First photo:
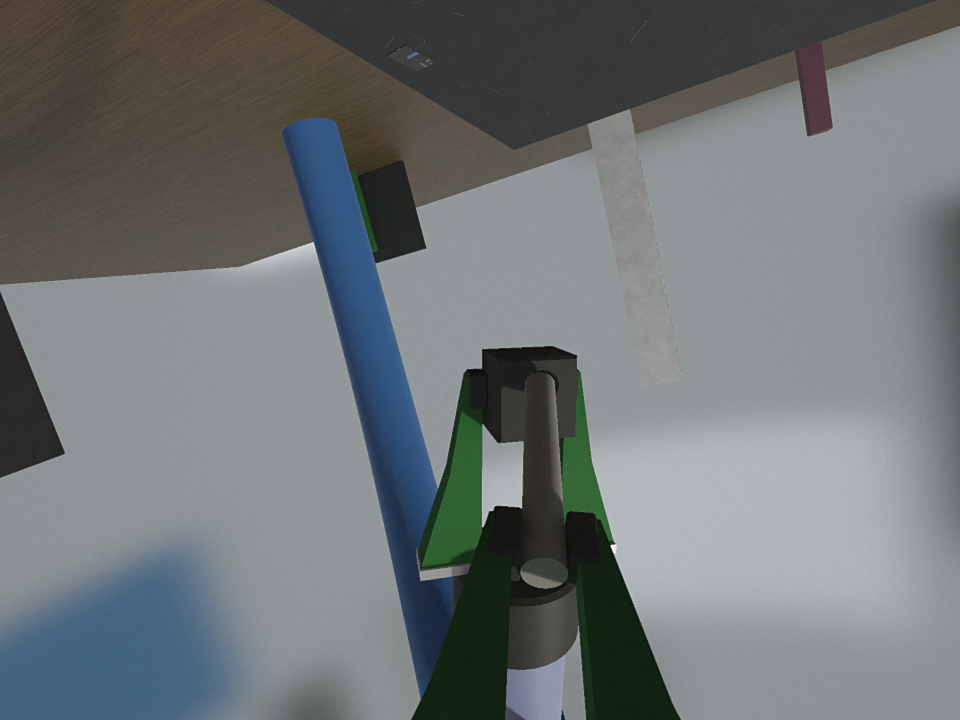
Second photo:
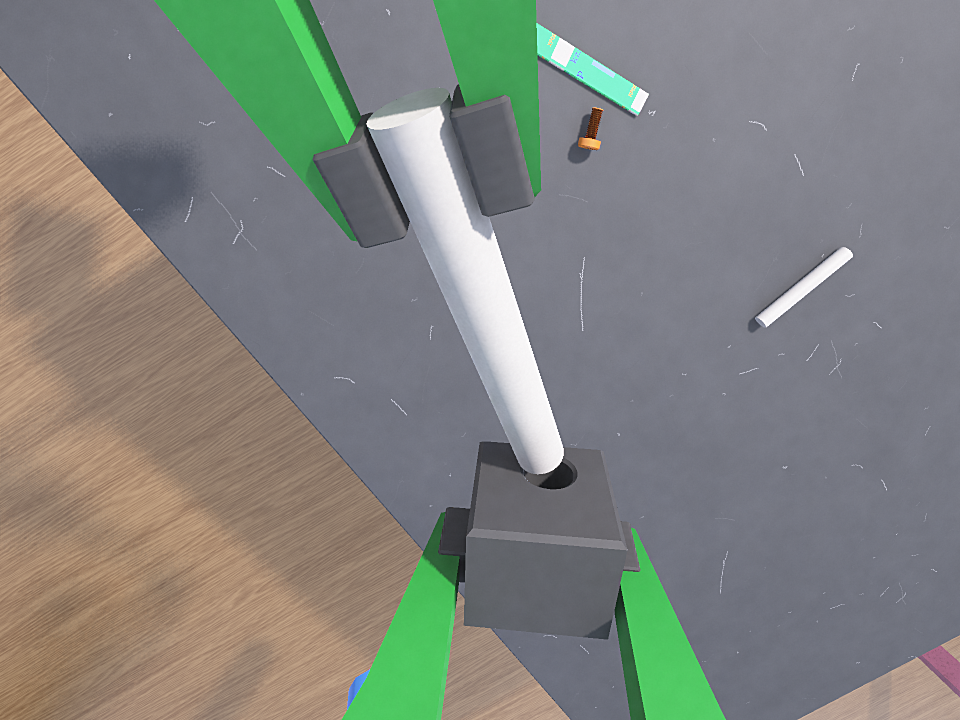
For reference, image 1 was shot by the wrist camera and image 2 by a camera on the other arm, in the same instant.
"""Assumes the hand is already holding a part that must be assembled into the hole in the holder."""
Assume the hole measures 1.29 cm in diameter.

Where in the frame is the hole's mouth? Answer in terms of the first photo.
(542, 386)
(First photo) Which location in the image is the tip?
(539, 384)
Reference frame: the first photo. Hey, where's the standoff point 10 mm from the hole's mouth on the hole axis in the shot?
(550, 391)
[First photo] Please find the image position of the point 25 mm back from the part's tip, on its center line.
(540, 422)
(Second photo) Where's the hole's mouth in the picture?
(548, 470)
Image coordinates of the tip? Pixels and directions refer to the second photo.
(540, 453)
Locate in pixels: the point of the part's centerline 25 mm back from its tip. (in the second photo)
(516, 392)
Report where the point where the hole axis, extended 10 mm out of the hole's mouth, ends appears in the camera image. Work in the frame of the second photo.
(552, 437)
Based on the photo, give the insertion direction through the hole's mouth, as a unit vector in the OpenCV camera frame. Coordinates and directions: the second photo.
[-0.03, 0.90, 0.43]
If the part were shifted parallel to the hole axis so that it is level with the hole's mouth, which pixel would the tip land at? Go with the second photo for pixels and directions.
(539, 465)
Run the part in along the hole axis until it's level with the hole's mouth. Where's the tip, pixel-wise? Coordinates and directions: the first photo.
(536, 382)
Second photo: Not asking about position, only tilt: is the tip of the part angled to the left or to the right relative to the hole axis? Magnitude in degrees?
Right, 14.8 degrees
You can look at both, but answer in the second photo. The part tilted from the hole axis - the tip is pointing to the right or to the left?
Right
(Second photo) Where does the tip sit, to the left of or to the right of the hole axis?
Left
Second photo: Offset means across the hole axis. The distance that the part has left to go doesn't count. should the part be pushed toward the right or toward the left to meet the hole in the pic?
toward the right
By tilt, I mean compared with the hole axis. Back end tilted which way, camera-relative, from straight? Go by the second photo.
Toward the camera.
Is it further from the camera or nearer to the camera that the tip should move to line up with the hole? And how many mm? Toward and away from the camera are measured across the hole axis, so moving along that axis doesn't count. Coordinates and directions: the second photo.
Nearer, 1 mm
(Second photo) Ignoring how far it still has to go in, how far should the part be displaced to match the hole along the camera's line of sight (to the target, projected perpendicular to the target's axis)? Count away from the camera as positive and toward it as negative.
-1 mm
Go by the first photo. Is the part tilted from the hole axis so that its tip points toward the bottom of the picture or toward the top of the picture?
Up
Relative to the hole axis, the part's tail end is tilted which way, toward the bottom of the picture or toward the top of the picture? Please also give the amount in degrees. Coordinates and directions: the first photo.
Down, 20.9 degrees
